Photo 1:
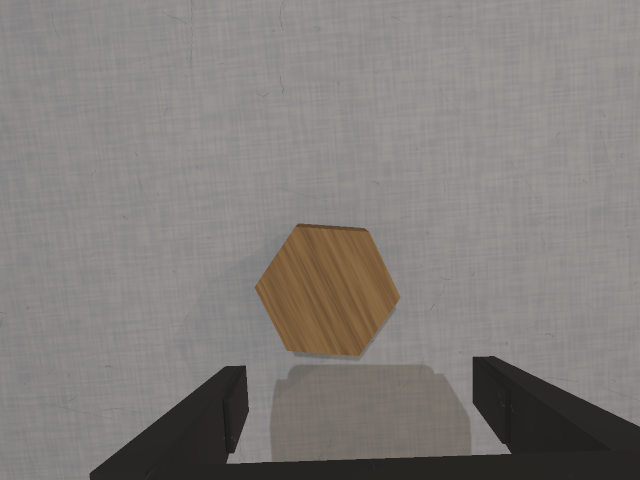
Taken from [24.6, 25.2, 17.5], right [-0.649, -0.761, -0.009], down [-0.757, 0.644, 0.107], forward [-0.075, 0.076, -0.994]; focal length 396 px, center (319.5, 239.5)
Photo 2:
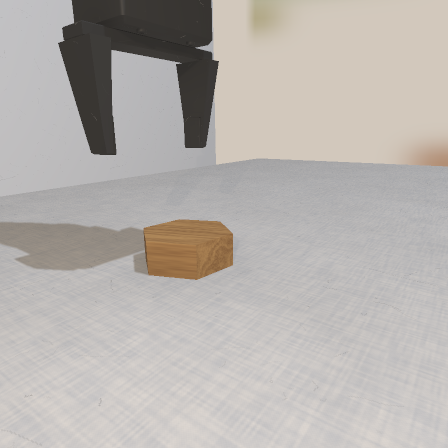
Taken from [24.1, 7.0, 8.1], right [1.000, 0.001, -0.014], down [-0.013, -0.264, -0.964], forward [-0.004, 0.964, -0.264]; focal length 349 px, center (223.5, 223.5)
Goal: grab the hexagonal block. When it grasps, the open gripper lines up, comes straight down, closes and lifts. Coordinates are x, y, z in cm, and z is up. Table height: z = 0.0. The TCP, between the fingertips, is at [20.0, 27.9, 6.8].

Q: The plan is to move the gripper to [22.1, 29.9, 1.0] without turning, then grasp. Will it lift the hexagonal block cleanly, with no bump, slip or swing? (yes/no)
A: no

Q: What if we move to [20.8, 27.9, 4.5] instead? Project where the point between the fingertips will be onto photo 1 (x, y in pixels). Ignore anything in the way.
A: [339, 335]

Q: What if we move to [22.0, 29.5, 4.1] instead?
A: [280, 334]

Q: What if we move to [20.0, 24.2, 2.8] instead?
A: [423, 274]

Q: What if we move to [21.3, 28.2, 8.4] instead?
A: [320, 383]
